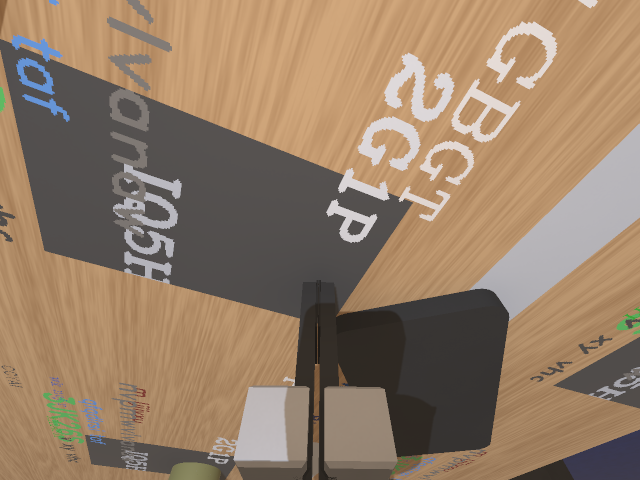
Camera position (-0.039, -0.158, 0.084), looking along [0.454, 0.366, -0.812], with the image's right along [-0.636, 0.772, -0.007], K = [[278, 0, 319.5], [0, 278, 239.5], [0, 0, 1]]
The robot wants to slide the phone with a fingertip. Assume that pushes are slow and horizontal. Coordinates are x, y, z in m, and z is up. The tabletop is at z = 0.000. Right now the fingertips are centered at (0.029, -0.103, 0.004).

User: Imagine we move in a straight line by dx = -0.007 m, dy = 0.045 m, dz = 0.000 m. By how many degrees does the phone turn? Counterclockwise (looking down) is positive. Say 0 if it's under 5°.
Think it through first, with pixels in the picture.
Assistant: The push goes from (318, 299) to (403, 334).
In the picture, it goes mostly right.
The center of mass is at (424, 396).
The push's line passes above the center of mass.
Pushing right, above the center of mass, turns it clockwise.
Answer: -9

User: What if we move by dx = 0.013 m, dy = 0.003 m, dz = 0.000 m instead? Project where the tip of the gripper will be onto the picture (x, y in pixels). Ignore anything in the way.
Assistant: (304, 317)

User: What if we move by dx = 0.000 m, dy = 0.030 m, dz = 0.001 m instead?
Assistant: (369, 330)

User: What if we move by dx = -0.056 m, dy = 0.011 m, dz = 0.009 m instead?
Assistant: (458, 243)

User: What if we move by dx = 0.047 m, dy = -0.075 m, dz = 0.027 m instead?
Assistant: (39, 338)
